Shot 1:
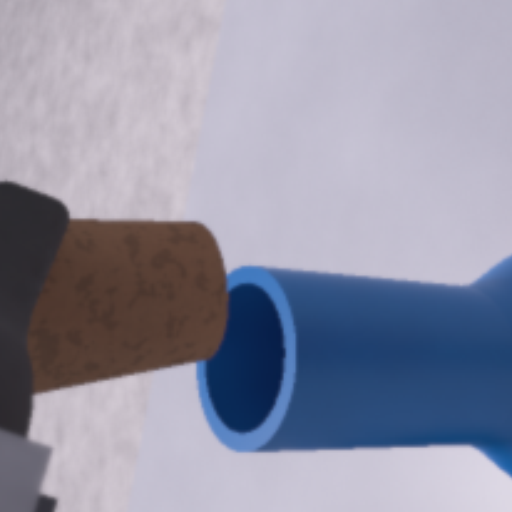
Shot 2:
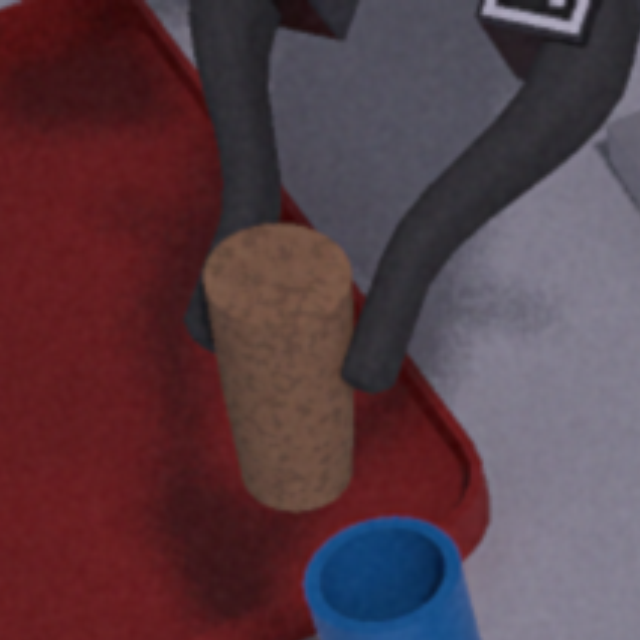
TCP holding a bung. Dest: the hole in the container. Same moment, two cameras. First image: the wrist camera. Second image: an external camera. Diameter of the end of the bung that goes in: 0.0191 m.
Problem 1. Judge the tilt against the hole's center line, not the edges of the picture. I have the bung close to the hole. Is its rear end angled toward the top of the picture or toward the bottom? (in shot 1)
Bottom

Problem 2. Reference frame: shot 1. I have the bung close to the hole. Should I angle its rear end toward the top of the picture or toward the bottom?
Top

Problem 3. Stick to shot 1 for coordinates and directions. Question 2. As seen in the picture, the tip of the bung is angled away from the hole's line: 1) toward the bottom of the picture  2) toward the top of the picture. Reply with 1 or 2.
2

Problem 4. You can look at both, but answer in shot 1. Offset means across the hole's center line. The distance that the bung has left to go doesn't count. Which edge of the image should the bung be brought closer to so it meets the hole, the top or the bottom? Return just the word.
bottom

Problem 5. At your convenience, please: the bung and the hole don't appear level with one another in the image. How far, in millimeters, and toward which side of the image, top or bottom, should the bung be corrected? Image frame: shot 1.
Toward the bottom, 7.9 mm

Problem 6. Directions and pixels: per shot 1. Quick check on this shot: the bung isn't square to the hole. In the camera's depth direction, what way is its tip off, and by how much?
Toward the camera, 6°

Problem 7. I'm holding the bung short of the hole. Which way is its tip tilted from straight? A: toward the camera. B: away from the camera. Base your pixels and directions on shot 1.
A

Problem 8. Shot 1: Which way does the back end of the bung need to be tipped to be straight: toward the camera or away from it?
The back end needs to be tipped toward the camera.

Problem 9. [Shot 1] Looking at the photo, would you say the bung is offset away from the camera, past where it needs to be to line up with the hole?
No

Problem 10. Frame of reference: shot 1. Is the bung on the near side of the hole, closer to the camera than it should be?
Yes

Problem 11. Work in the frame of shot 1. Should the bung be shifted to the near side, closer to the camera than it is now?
No
